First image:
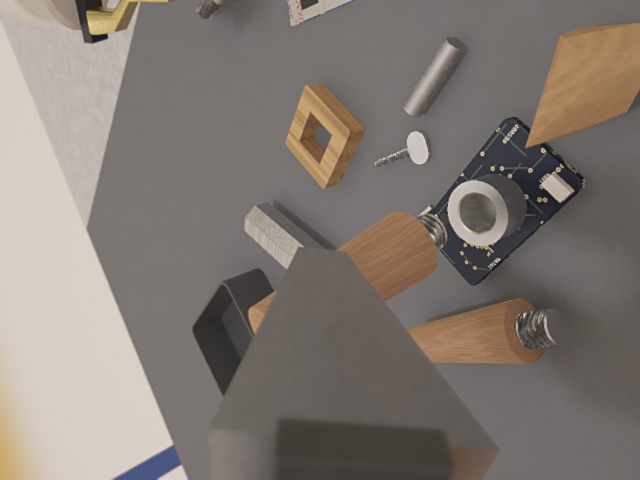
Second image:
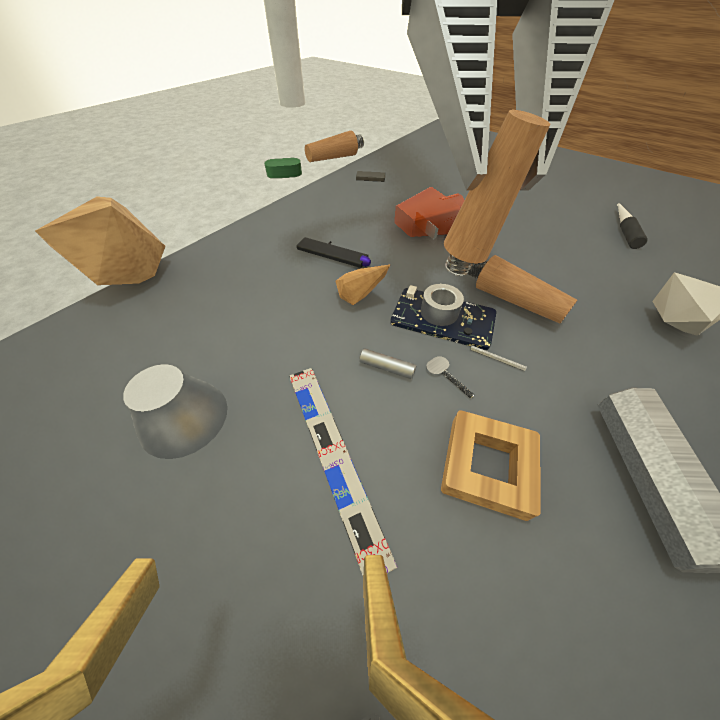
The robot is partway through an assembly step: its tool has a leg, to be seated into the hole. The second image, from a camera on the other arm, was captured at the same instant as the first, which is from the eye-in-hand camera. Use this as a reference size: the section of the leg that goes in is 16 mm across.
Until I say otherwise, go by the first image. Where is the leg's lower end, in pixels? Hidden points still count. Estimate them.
(432, 230)
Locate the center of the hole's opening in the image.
(476, 213)
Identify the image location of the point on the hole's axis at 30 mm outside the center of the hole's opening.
(433, 232)
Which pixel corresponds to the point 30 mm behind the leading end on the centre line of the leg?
(380, 263)
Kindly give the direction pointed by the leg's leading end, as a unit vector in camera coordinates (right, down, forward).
[0.77, -0.41, 0.49]
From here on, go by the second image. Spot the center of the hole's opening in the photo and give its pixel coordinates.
(443, 296)
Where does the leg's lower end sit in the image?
(456, 268)
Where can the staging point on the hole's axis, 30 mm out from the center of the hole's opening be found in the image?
(453, 260)
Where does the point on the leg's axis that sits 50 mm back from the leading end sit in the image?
(494, 189)
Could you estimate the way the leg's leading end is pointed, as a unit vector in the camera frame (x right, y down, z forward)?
[-0.17, 0.60, 0.78]
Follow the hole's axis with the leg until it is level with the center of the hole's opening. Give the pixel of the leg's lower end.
(447, 299)
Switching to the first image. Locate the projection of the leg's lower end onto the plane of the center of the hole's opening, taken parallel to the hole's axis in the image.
(468, 215)
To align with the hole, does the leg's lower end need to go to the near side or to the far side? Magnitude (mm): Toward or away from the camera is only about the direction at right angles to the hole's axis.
near side, 3.7 mm
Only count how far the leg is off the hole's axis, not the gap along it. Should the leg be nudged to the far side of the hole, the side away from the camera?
No
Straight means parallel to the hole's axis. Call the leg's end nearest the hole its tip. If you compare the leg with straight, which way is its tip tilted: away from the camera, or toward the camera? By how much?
Toward the camera, 7 degrees
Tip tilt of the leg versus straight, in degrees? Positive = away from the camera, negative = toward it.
-7°
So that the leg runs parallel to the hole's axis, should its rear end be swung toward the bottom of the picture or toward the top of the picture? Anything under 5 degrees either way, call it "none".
up
